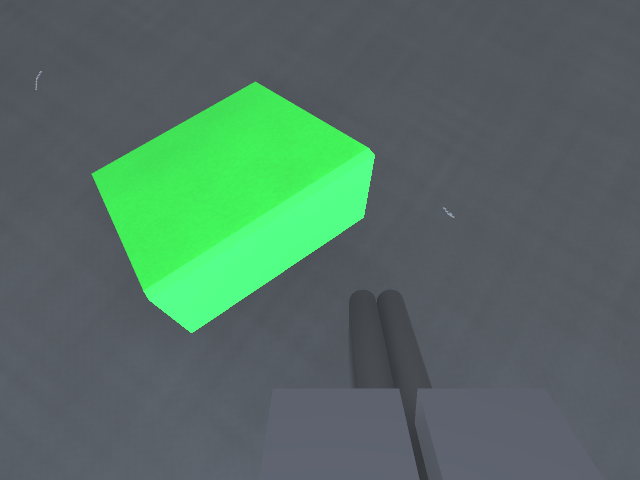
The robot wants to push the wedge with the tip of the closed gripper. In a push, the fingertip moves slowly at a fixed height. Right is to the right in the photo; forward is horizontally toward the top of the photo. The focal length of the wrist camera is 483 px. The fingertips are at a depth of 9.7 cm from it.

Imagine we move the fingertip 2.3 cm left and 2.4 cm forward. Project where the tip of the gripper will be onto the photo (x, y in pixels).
(265, 223)

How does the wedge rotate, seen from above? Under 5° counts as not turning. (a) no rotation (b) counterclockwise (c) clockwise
a
